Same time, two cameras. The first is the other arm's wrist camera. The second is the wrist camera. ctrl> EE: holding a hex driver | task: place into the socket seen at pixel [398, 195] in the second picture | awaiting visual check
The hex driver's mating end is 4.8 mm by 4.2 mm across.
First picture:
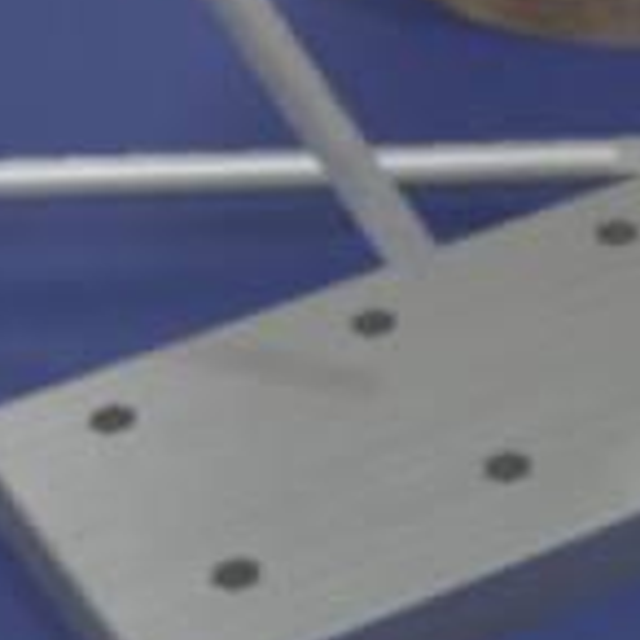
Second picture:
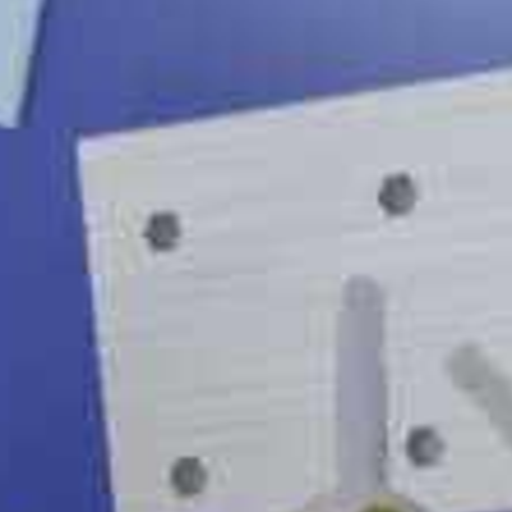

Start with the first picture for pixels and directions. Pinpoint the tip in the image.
(424, 273)
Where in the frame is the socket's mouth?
(506, 467)
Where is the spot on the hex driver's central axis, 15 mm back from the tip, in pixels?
(334, 142)
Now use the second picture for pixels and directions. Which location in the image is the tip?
(361, 294)
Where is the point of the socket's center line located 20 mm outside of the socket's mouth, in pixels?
(326, 172)
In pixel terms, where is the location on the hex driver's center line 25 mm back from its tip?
(361, 360)
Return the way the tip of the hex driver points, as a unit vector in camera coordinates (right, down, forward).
[-0.08, -0.37, 0.93]
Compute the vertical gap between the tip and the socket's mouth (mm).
15.3
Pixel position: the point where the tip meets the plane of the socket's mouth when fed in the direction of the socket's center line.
(414, 306)
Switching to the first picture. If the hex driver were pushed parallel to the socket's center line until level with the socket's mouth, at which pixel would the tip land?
(441, 403)
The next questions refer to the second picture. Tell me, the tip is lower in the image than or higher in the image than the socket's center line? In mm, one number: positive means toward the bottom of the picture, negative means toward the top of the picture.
11.3
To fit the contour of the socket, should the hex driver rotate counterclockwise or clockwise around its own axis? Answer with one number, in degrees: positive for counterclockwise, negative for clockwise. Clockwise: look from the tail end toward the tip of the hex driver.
2
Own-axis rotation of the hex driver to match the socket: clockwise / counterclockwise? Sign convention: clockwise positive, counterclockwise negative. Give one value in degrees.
-2
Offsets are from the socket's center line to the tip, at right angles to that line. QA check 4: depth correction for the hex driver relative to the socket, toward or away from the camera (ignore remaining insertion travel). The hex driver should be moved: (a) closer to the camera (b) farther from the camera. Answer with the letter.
b
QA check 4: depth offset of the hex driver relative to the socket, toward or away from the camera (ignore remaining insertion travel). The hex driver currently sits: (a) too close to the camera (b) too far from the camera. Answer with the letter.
a
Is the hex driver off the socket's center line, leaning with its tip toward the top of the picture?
yes
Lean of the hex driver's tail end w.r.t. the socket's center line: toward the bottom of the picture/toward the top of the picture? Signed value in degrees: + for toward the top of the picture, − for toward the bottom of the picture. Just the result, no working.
-13
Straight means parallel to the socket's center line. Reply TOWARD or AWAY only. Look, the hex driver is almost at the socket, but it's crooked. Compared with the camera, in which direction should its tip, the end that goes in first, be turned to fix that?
TOWARD
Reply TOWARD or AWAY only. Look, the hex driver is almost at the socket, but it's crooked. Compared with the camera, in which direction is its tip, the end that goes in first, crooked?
AWAY
